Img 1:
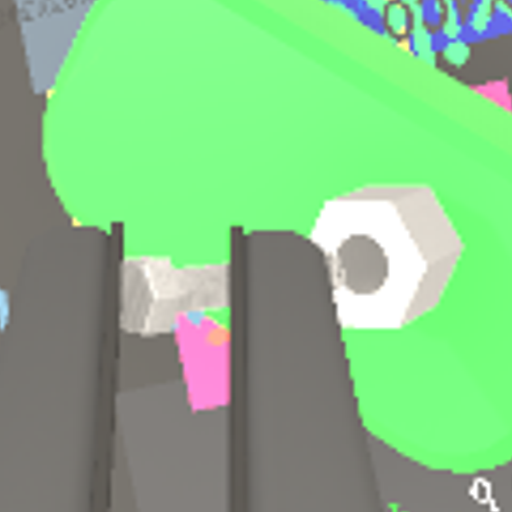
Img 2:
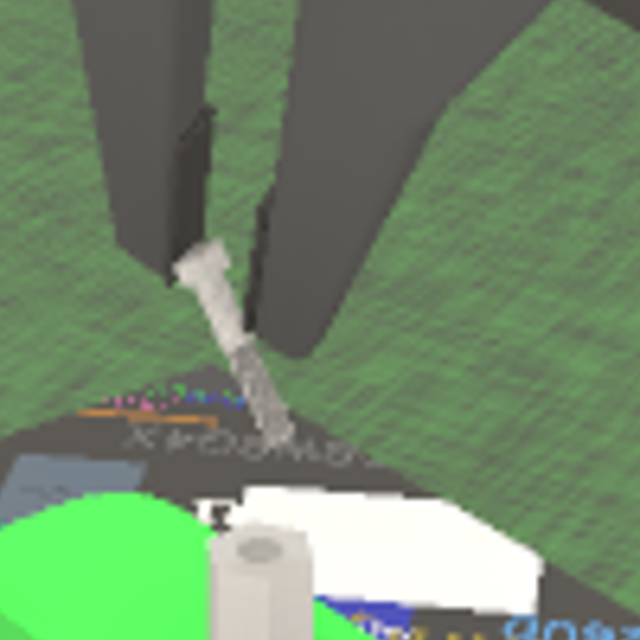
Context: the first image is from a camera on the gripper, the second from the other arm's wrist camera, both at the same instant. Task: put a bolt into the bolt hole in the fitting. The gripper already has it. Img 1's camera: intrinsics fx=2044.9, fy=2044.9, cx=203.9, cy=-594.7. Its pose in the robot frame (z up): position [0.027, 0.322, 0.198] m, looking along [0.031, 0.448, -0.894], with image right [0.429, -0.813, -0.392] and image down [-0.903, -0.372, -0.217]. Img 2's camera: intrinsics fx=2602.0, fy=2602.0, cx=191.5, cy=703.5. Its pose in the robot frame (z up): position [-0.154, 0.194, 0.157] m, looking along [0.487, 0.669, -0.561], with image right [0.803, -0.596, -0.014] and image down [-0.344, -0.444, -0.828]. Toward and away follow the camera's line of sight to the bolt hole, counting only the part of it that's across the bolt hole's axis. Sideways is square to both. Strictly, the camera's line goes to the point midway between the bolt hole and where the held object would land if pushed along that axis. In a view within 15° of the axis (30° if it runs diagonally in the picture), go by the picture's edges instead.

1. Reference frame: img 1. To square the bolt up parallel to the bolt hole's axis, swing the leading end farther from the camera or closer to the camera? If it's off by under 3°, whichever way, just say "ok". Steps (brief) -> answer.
Leading end at (330, 272)
10 mm back along its center line: (229, 284)
If it were straight, that would be at (282, 294)
The difference has a component of 52.1 px farther from the camera
At about 12.98 px/mm, that's 52.1 / 12.98 = 4.0 mm
Its rear end leans asin(4.0 / 10) = 24° that way, so its leading end points closer to the camera
Answer: Farther
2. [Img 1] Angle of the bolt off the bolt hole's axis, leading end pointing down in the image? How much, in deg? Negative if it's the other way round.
13
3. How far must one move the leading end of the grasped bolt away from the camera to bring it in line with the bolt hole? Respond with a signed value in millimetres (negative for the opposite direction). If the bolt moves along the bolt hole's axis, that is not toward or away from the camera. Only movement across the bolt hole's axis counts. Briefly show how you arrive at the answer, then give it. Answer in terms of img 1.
Img 1: leading end at (330, 272), bolt hole at (361, 264)
Img 2: leading end at (280, 438), bolt hole at (260, 550)
Let g be the gap along the axis, d the offset away from img 1's camera, and s the offset downward in img 1
s ≈ -0.5 mm
In img 1 it looks 2.4 mm out along the axis: 0.36 g + 0.93 d = 2.4
In img 2 it looks 10.2 mm out along the axis: 0.86 g - 0.01 d - 0.51 s = 10.2
Solving: g = 11.5 mm, d = -1.9 mm
Answer: 1.9
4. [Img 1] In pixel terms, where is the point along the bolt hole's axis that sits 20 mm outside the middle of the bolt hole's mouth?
(271, 308)
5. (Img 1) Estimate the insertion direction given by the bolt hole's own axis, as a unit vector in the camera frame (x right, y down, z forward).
[0.39, 0.22, 0.89]
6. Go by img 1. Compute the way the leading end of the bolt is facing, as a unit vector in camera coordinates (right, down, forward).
[0.77, 0.17, 0.62]
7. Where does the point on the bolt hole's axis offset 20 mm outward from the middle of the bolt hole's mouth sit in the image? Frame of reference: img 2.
(260, 357)
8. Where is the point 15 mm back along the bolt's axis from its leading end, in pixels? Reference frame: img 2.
(213, 290)
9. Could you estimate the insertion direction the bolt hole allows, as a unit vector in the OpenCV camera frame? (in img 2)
[0.01, 0.83, 0.56]
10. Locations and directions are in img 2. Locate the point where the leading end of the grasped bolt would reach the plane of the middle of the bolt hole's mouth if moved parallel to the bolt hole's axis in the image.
(280, 547)
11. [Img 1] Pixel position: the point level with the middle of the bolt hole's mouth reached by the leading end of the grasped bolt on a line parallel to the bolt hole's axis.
(379, 248)
